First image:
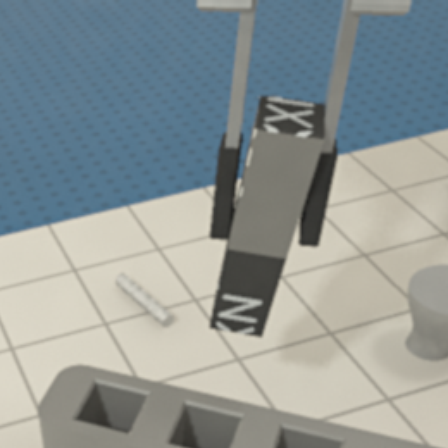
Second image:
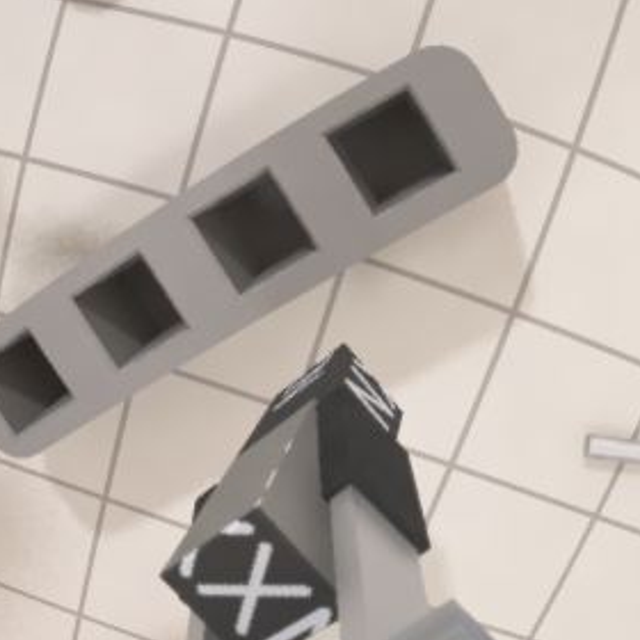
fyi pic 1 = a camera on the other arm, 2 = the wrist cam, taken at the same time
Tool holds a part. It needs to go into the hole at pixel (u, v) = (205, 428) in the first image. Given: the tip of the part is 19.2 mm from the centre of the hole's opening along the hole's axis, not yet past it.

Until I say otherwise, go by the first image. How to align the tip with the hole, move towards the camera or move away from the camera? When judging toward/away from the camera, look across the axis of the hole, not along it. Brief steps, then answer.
Tip at (237, 316), hole at (205, 428)
Gap along the axis ≈ 19.2 mm
Pushed straight in, it lands at (231, 358)
Its miss has a component of 71.9 px away from the camera
Scale that way ≈ 1.93 px/mm
Offset = 71.9 / 1.93 = 37.3 mm
=> towards

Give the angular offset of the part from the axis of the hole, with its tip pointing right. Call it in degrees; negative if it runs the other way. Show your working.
Tip at (237, 316)
50 mm back along its center line: (273, 183)
If it were straight, that would be at (257, 179)
The difference has a component of 16.6 px right
At about 3.43 px/mm, that's 16.6 / 3.43 = 4.8 mm
Its rear end leans asin(4.8 / 50) = 6° that way, so its tip points left
=> -6

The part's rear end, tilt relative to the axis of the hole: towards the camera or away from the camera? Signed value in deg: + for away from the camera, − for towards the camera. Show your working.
Tip at (237, 316)
50 mm back along its center line: (273, 183)
If it were straight, that would be at (257, 179)
The difference has a component of 2.4 px towards the camera
At about 1.76 px/mm, that's 2.4 / 1.76 = 1.4 mm
Its rear end leans asin(1.4 / 50) = 2° that way, so its tip points away from the camera
=> -2

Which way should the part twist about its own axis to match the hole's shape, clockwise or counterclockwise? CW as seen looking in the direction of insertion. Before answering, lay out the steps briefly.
Across its tip, its midline runs from (213, 312) to (262, 321)
Matched to the hole, that would run from (214, 309) to (261, 323)
So it's rolled about 10° counterclockwise
=> clockwise

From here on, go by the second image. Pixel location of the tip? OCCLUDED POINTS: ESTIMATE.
(339, 402)

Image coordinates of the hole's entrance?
(252, 234)

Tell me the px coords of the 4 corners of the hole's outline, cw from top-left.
(189, 219), (267, 170), (316, 250), (238, 296)

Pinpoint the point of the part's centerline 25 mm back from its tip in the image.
(317, 453)

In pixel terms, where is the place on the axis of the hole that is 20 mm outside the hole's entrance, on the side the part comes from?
(235, 246)

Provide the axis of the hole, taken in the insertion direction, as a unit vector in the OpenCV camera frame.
[0.15, -0.38, 0.91]

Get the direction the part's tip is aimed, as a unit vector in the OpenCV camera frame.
[0.24, -0.42, 0.88]

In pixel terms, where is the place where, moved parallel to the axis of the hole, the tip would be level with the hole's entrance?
(345, 375)

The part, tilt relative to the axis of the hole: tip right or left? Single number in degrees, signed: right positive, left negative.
+5

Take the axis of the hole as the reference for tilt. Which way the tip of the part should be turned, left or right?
It should be turned to the left.

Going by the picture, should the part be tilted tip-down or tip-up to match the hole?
tip-down
